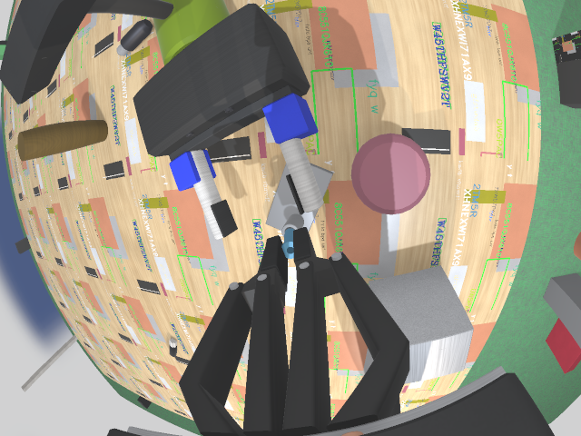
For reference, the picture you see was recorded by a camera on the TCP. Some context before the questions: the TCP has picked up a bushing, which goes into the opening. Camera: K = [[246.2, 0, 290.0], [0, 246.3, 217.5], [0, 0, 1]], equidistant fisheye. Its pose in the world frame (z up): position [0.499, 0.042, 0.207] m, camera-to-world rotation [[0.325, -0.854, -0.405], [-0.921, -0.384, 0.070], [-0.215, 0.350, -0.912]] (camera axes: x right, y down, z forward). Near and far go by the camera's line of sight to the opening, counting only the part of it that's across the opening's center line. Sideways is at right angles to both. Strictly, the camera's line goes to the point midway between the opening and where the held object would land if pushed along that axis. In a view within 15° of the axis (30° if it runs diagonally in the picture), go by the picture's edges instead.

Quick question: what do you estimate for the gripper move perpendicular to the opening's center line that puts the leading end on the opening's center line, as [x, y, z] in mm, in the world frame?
[-7.7, 1.4, 0.0]
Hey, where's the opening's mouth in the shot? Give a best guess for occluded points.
x=290, y=232
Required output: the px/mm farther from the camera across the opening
1.1
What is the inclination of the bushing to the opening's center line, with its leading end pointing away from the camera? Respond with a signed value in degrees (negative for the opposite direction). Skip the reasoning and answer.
+7
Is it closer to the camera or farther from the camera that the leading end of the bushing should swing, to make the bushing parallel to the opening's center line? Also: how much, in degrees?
7° closer
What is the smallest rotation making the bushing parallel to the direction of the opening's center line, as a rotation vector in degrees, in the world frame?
[-11, -5, 0]
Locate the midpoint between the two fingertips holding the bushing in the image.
x=290, y=244
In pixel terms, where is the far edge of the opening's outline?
x=287, y=237
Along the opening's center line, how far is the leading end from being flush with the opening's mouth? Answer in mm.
16.8 mm
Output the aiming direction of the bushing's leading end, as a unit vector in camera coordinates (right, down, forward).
[0.00, -0.34, 0.94]
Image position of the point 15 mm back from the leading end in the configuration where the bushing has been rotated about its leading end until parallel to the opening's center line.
x=285, y=243
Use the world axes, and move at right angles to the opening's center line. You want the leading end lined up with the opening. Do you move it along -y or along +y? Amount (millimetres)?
1.4 mm +y
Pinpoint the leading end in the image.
x=290, y=234
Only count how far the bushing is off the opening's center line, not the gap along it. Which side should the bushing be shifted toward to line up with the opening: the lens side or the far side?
the far side
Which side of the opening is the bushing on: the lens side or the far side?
the lens side
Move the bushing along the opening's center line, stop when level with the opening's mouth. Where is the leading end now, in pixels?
x=295, y=225
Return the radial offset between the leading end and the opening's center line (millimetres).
7.8
